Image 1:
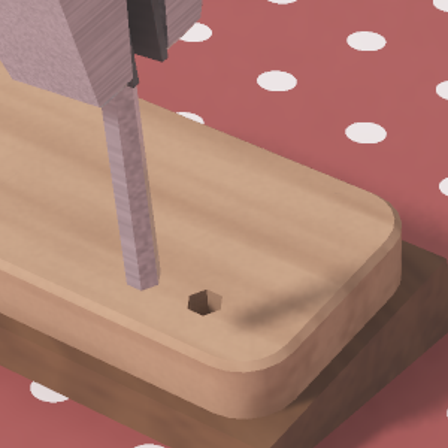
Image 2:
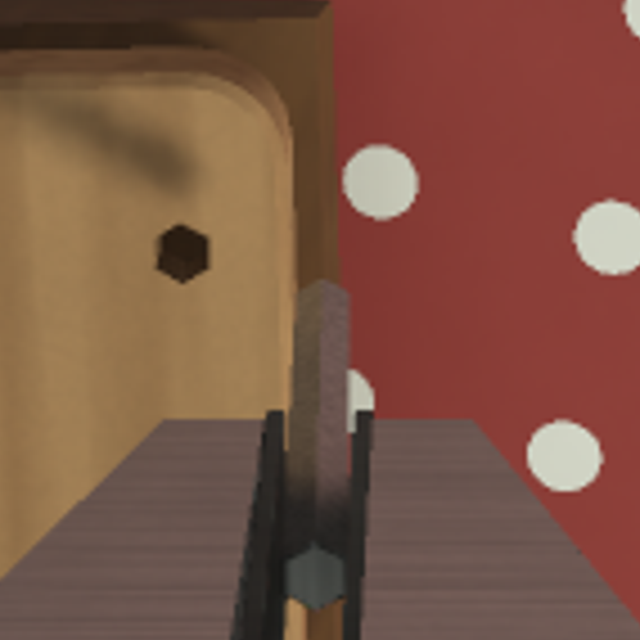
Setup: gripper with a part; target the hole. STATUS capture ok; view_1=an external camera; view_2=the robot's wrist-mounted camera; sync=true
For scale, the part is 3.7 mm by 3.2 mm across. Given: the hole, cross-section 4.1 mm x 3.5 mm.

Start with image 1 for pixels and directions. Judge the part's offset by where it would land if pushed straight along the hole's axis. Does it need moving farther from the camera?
Yes.

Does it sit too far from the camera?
No.

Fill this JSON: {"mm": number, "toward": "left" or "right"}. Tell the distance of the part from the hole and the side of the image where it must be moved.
{"mm": 6.1, "toward": "right"}

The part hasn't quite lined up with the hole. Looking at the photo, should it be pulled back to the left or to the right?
It should be pulled back to the right.

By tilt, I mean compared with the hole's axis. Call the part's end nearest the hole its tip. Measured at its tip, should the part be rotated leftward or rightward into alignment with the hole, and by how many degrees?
Leftward, 1.7°

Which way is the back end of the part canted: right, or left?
It's canted left.
